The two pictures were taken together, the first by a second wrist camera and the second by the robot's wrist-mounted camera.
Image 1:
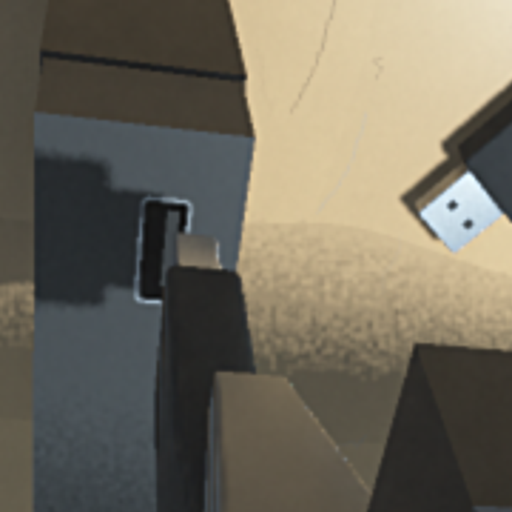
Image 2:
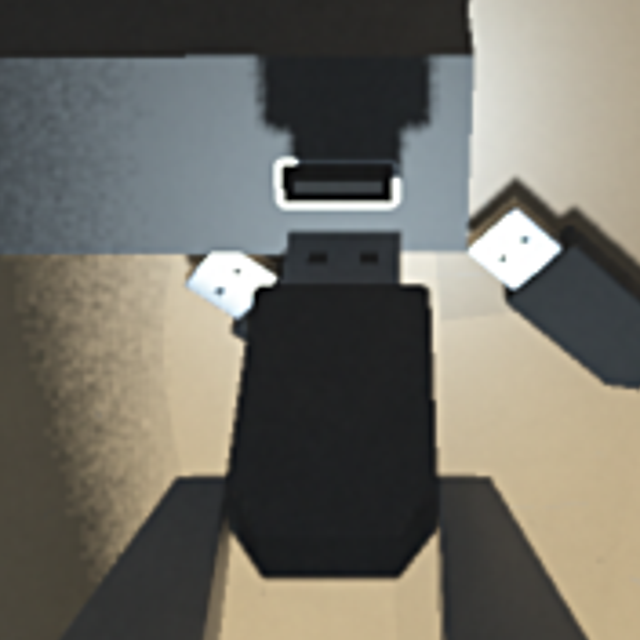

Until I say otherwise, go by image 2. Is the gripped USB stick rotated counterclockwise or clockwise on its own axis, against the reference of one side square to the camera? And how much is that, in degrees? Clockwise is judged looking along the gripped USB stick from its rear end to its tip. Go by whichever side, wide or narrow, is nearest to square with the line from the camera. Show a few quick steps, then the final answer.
Across its tip, its midline runs from [289, 247] to [402, 247]
Square to the camera, that would run from [288, 244] to [401, 250]
So it's rolled about 4° counterclockwise
Answer: counterclockwise, 4°
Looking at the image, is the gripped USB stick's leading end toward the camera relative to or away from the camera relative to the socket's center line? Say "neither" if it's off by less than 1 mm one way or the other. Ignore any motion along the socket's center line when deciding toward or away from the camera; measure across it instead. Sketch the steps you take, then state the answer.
Image 2: tip at [345, 247], socket at [337, 183]
Image 1: tip at [190, 283], socket at [162, 252]
Let g be the gap along the axis, d the offset away from image 2's camera, and s the offset to the right in image 2
s ≈ 1.1 mm
In image 2 it looks 6.6 mm out along the axis: 0.5 g + 0.87 d - 0.01 s = 6.6
In image 1 it looks 2.9 mm across the axis (right is positive): 0.98 d + 0.19 s = 2.9
Solving: g = 8.4 mm, d = 2.7 mm
Answer: away
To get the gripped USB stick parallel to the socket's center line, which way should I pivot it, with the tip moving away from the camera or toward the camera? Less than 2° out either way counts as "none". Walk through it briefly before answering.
Tip at [345, 247]
30 mm back along its center line: [336, 428]
If it were straight, that would be at [339, 428]
The difference has a component of 0.1 px away from the camera
At about 8.6 px/mm, that's 0.1 / 8.6 = 0.0 mm
Its rear end leans asin(0.0 / 30) = 0° that way
Answer: none
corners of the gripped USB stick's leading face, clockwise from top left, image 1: [175, 231], [216, 235], [204, 332], [165, 329]
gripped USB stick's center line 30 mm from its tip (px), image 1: [204, 450]
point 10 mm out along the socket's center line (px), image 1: [164, 295]
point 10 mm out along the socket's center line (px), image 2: [335, 231]
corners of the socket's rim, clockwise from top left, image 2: [279, 163], [394, 162], [394, 203], [281, 203]
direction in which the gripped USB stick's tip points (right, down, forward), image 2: [0.00, -0.64, 0.77]
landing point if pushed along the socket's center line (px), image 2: [346, 205]
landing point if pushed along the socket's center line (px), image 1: [187, 247]
